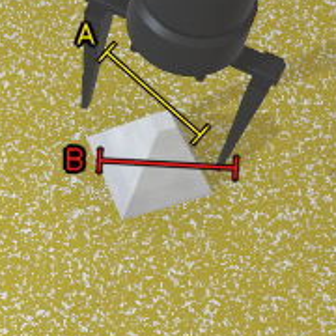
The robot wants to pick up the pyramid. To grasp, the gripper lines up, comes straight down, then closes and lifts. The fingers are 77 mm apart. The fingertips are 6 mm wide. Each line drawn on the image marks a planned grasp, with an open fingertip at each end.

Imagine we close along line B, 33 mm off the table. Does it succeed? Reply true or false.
false
